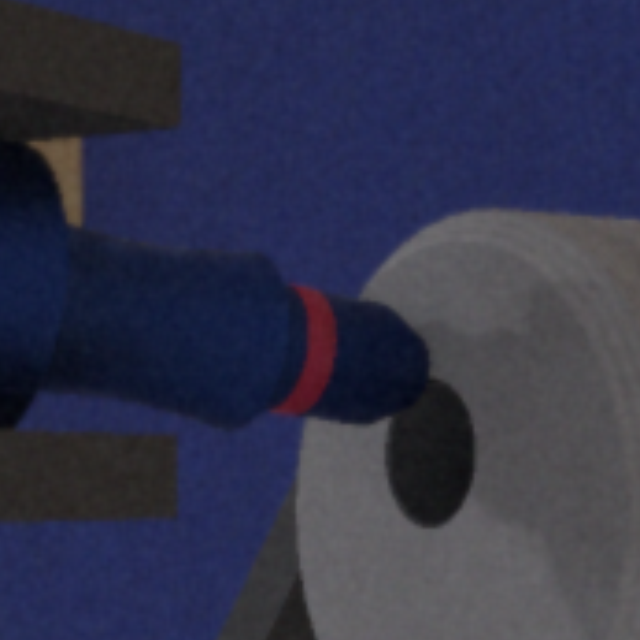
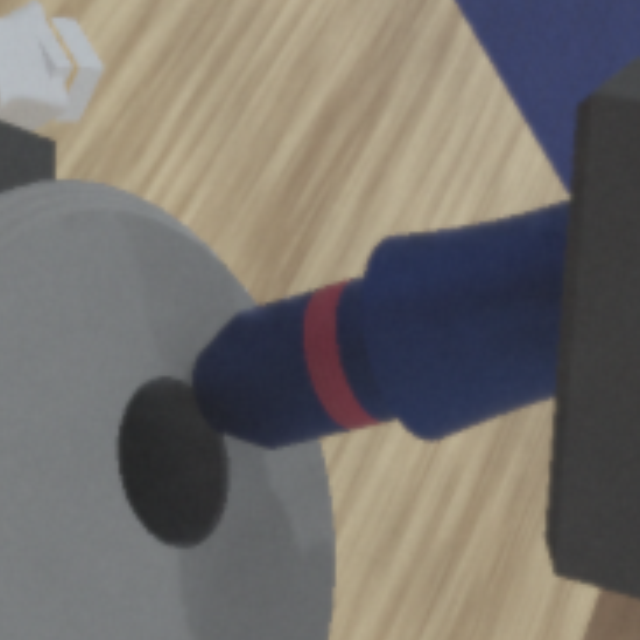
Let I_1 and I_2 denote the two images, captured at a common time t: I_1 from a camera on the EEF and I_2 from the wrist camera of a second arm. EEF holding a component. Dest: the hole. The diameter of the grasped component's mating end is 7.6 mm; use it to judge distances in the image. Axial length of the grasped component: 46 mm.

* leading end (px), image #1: [406, 371]
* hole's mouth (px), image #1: [429, 453]
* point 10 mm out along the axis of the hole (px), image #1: [293, 451]
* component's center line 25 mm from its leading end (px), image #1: [49, 307]
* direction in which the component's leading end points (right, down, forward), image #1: [0.85, 0.11, 0.51]
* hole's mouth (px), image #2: [175, 462]
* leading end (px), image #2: [217, 390]
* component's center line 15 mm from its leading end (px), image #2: [461, 326]
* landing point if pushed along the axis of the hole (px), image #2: [211, 392]
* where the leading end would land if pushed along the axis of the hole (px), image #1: [412, 371]
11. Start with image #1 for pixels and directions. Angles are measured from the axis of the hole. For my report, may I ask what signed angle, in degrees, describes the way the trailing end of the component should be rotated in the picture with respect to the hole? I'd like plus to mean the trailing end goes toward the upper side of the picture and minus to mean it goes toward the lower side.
-6.7°
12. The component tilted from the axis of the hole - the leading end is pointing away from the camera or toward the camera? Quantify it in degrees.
toward, 0.5 deg
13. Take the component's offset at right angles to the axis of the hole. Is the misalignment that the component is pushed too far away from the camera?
Yes
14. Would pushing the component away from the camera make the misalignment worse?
Yes
